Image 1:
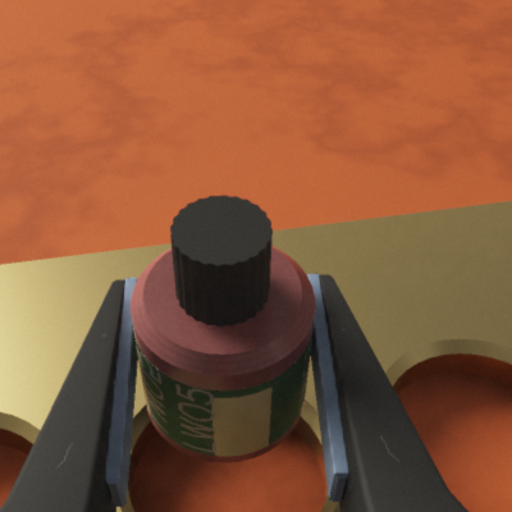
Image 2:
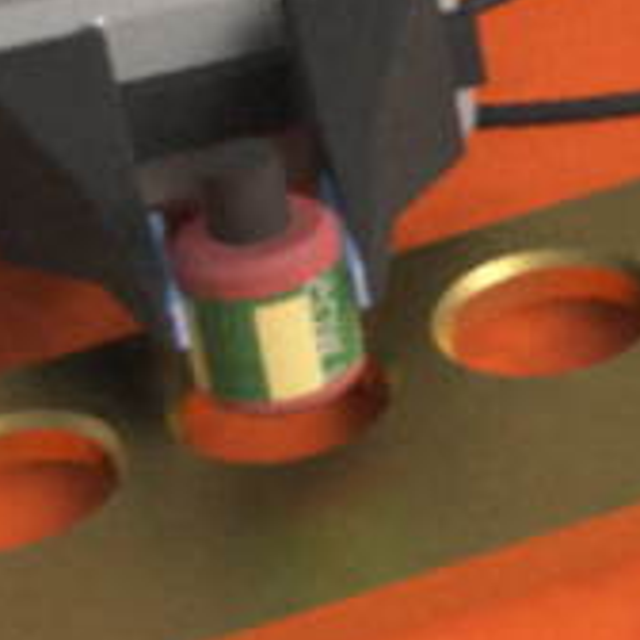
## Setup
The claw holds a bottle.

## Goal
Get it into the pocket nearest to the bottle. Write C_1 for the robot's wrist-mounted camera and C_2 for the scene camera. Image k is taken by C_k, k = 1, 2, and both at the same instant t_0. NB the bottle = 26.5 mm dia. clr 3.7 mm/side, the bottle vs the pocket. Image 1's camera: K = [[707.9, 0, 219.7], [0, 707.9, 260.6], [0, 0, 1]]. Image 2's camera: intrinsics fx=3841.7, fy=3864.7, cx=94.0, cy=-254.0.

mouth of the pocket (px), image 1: (227, 462)
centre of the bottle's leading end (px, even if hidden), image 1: (225, 396)
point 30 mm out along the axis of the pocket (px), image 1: (224, 344)
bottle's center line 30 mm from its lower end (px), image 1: (222, 276)
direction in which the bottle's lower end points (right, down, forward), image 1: [0.02, 0.69, 0.72]
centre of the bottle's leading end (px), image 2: (282, 381)
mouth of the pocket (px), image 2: (281, 393)
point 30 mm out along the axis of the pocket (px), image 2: (249, 231)
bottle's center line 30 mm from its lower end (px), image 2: (247, 210)
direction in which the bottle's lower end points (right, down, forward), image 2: [0.19, 0.93, 0.32]
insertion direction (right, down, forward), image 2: [0.19, 0.91, 0.37]
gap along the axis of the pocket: 7.2 mm
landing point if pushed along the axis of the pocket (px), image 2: (290, 420)
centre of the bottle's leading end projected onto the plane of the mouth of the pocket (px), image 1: (225, 421)
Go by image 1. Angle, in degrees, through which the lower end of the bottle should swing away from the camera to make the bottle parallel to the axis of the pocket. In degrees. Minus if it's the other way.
-3.6
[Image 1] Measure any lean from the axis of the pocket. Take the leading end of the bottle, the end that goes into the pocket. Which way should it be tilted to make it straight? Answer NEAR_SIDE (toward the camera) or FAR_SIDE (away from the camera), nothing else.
NEAR_SIDE
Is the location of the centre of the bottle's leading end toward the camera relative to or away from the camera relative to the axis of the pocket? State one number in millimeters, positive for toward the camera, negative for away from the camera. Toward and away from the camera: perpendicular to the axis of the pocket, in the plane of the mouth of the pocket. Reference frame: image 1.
-8.1
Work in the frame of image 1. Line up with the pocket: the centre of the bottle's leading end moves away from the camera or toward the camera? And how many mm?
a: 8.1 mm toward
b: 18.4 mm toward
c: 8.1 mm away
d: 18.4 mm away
a
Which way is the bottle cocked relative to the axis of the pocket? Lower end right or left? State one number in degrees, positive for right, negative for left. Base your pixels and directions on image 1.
0.0
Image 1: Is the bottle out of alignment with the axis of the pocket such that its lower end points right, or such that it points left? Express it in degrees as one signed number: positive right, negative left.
0.0
